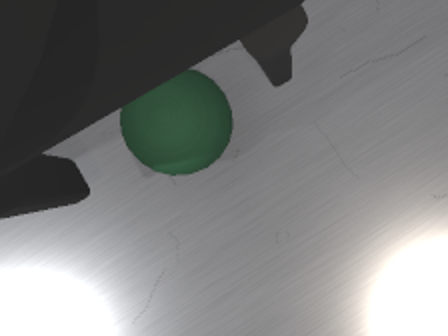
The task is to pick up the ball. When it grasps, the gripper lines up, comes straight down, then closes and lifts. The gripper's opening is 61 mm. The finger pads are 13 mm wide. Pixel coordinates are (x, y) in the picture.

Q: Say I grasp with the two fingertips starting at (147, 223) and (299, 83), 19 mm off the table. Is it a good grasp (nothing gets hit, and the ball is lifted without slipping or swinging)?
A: No.
